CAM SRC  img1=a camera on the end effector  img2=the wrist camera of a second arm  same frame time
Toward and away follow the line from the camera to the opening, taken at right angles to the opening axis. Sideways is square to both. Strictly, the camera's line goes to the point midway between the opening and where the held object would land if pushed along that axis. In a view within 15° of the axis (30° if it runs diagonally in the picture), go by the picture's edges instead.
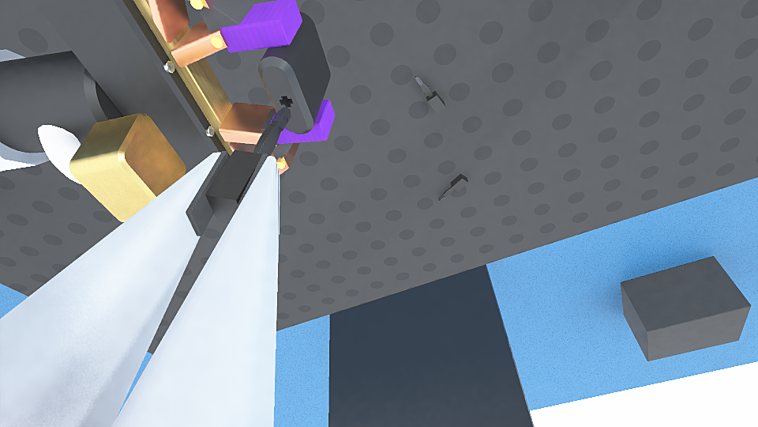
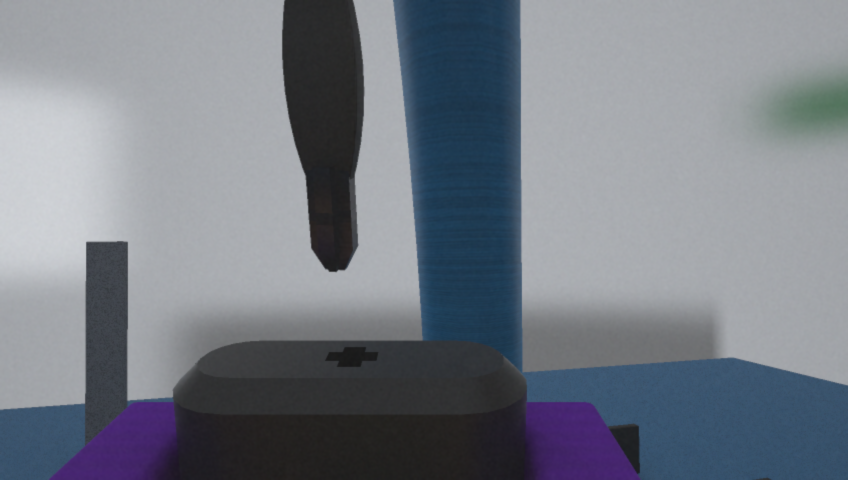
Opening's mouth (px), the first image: [286, 101]
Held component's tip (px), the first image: [287, 109]
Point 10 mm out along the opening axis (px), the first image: [279, 116]
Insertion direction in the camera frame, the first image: [0.12, -0.76, 0.64]
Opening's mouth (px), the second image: [352, 356]
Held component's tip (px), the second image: [336, 268]
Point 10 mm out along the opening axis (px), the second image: [349, 265]
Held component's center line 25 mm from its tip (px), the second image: [320, 27]
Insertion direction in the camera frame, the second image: [0.00, 0.98, 0.17]
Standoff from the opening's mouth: 8.8 mm
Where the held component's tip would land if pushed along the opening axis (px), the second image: [338, 343]
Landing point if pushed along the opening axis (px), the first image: [293, 96]
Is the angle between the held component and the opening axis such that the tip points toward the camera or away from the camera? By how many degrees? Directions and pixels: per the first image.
Toward, 3°
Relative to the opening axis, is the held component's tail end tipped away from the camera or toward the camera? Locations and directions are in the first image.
Away
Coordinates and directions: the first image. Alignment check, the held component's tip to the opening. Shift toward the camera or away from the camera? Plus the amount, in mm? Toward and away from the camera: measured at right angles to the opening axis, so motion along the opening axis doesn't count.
Away, 4.1 mm
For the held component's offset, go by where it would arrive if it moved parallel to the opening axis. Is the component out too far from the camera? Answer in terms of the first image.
No
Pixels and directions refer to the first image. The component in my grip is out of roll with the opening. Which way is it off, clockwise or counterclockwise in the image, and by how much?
Clockwise, by 11°.
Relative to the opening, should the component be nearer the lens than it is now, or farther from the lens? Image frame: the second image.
Nearer
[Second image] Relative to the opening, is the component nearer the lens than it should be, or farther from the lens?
Farther
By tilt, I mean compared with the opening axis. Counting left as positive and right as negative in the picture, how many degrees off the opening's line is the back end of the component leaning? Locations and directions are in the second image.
2°
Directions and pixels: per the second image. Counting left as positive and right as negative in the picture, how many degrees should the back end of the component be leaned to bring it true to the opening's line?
-2°
